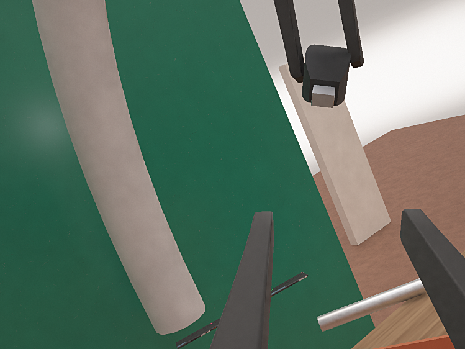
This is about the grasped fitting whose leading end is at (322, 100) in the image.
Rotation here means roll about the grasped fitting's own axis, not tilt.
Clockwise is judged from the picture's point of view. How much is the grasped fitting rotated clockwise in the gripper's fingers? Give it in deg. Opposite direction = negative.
+22
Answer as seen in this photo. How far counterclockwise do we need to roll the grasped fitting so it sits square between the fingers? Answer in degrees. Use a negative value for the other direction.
+22
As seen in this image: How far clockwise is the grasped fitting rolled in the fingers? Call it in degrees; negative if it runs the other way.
+22
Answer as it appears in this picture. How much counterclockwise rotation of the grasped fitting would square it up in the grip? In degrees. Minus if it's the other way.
+22
